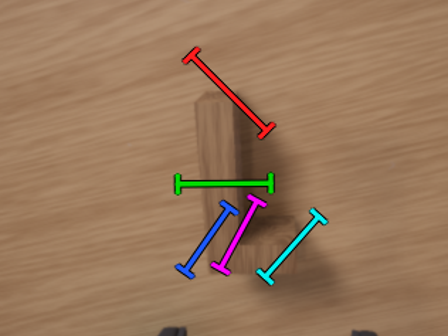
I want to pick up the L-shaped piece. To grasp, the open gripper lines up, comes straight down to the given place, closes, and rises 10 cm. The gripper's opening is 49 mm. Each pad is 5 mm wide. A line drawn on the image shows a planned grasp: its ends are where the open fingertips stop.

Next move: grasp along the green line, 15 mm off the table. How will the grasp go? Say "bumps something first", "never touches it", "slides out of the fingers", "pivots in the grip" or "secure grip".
secure grip
